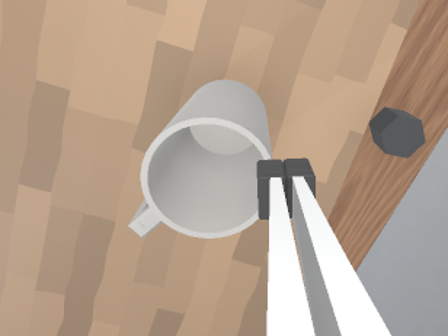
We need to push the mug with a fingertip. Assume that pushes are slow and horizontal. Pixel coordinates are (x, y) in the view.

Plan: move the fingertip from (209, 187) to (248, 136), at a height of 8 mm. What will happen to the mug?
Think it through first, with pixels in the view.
In the view, it goes mostly up.
The center of mass is at (213, 144). Projected to the push's height, it's at (219, 126).
The push's line passes right of the center of mass.
Pushing up, right of the center of mass, turns it counterclockwise.
Answer: It slides, and turns counterclockwise by about 45° (seen from above).
